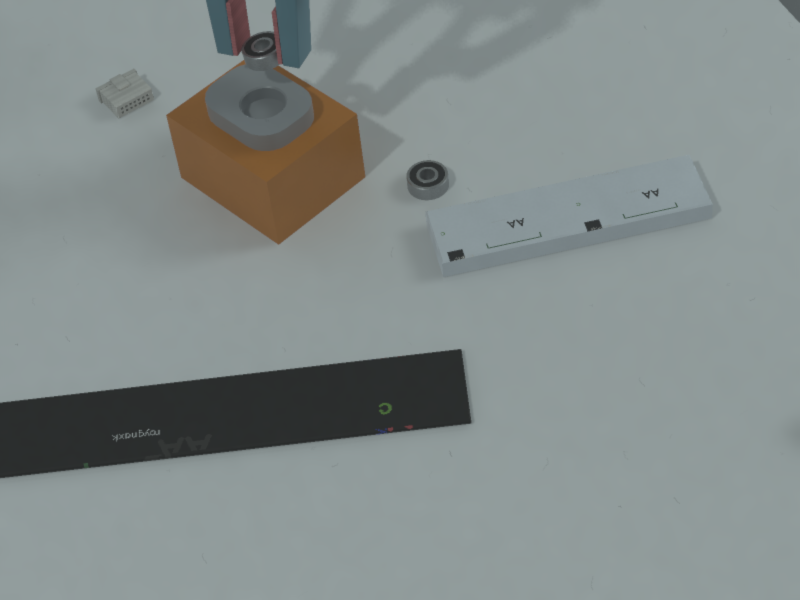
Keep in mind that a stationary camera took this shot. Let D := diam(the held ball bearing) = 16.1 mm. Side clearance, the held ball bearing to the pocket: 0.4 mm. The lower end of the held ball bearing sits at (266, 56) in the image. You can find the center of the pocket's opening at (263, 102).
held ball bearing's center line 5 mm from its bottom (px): (262, 46)
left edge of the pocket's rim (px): (240, 106)
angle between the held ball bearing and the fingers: 9°
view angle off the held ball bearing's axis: 54°
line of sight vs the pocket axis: 48°
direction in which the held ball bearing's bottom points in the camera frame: [0.22, 0.68, 0.70]
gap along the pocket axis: 13.2 mm
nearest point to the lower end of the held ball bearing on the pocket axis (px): (258, 75)
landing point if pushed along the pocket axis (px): (271, 83)
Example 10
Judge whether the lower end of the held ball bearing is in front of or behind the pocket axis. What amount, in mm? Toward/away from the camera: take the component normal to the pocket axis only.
behind, 9.5 mm
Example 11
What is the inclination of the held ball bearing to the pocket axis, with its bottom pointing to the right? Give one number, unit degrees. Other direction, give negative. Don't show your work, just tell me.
+7
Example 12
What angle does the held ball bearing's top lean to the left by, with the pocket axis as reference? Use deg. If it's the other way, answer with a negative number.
+7
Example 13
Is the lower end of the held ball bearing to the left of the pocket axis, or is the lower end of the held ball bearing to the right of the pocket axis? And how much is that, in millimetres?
right, 4.2 mm
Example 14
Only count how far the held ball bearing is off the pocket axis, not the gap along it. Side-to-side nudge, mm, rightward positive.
-4.2 mm
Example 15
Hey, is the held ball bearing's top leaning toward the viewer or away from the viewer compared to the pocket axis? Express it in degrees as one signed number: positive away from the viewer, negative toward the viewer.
+4
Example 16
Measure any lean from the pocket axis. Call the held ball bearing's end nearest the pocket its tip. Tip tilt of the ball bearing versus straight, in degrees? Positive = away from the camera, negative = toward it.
-4°
